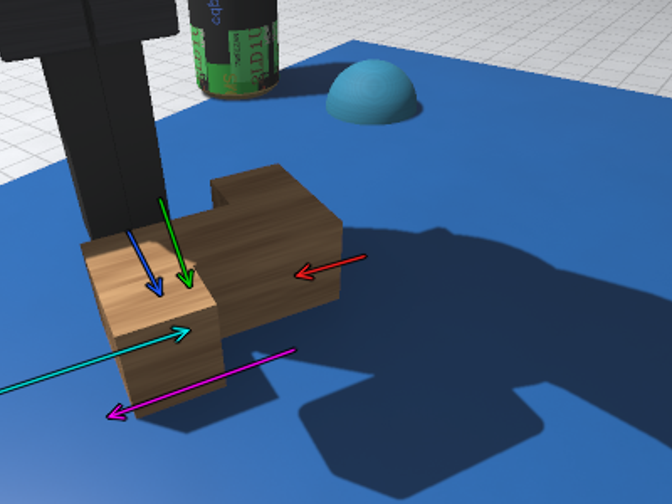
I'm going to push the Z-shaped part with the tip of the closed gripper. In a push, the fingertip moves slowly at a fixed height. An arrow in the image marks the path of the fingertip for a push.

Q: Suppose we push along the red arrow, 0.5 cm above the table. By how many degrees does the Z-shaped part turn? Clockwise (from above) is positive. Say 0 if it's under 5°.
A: 0

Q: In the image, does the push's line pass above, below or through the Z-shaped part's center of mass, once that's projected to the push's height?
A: Through it

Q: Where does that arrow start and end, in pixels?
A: From [364, 256] to [297, 275]
